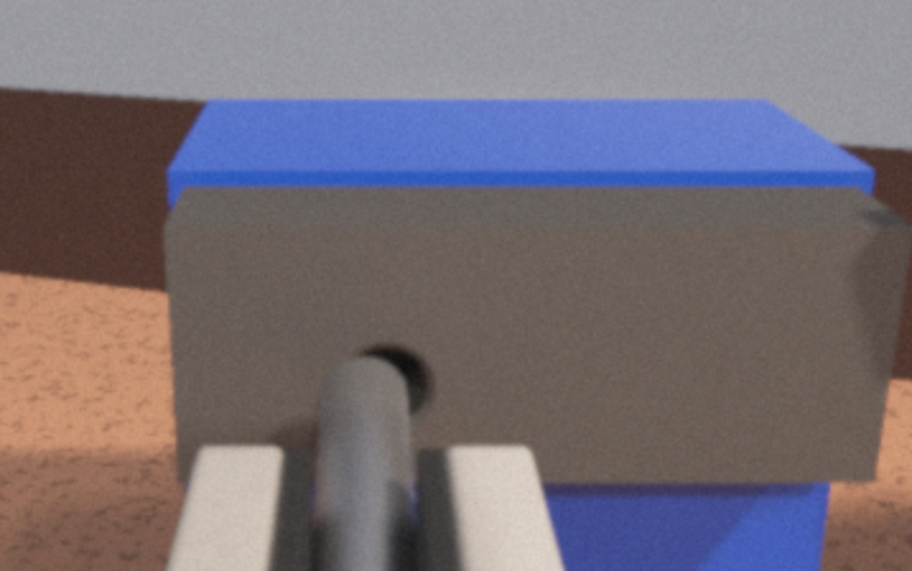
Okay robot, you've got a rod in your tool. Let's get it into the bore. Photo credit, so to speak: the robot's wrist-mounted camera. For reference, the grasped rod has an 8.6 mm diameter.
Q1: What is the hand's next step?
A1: Tilt the rod's rear end 2° nearer to the camera, pivoting on its tip. Move the rod 2 mm to the right and 2 mm further from the camera. Then guide it straight in.
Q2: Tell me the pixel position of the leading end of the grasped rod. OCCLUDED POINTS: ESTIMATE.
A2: [364, 394]
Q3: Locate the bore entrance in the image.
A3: [386, 389]
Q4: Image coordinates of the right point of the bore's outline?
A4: [428, 388]
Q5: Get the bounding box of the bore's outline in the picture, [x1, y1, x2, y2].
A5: [344, 350, 428, 427]
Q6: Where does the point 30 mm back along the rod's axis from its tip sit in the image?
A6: [364, 541]
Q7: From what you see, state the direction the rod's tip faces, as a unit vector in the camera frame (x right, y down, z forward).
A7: [0.00, -0.41, 0.91]
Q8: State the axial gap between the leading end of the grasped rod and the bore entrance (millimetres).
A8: 6 mm
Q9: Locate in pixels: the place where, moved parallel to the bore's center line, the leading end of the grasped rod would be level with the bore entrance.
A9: [364, 373]
